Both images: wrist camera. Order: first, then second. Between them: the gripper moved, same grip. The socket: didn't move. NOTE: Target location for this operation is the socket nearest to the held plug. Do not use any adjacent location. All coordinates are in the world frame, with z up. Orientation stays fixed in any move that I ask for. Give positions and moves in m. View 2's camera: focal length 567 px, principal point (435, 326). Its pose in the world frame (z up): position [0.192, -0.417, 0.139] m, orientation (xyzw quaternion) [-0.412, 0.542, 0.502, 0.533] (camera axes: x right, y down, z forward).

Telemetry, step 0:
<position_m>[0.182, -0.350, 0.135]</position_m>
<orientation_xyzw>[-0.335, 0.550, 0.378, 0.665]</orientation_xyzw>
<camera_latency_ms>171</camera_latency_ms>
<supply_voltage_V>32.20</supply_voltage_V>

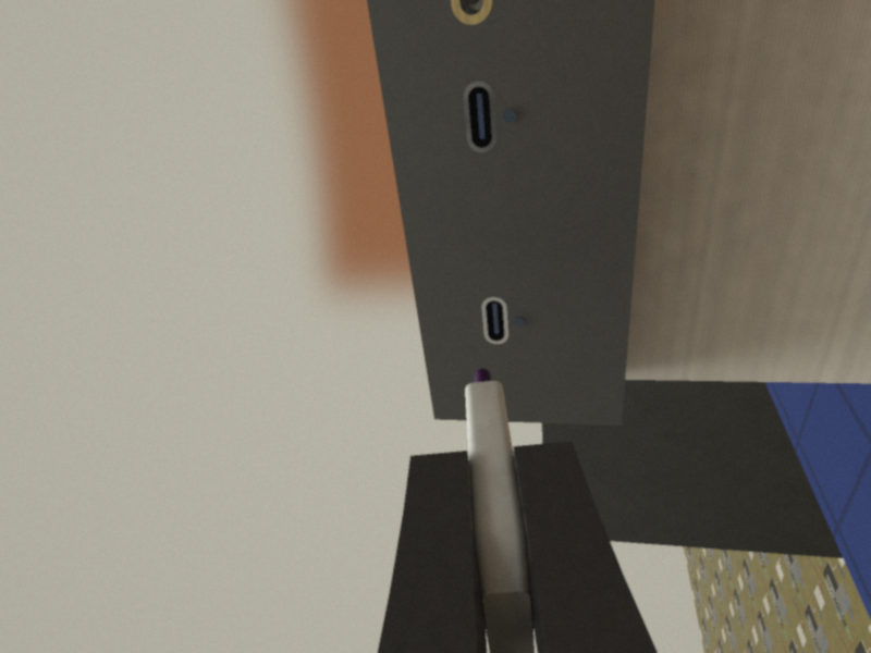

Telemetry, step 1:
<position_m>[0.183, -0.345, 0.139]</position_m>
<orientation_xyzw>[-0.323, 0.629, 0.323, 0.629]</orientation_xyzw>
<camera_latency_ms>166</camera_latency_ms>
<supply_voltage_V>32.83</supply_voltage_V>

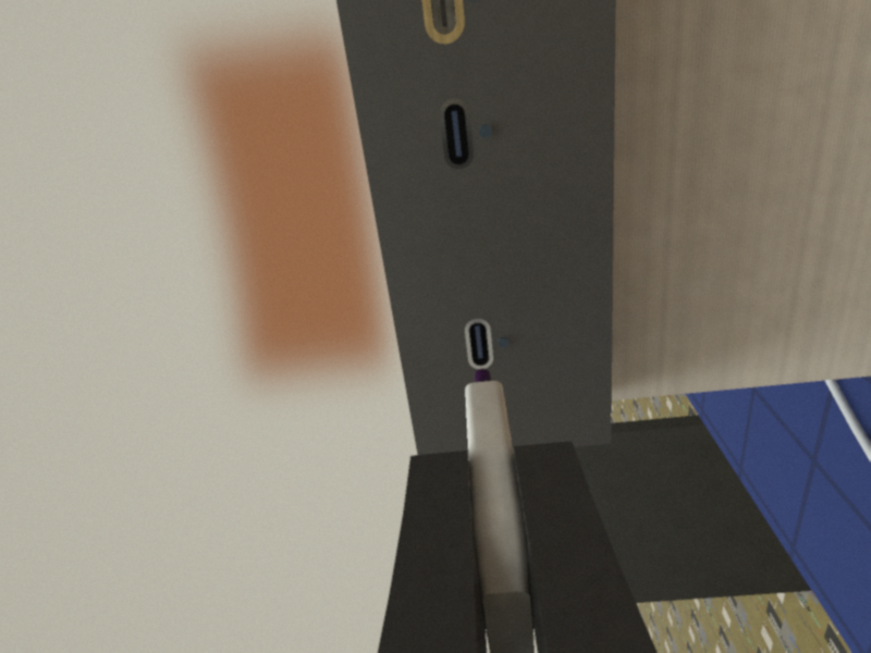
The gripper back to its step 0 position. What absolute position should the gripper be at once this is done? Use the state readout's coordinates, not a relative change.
[0.182, -0.350, 0.135]

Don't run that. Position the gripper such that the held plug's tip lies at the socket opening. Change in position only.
[0.009, 0.012, 0.000]
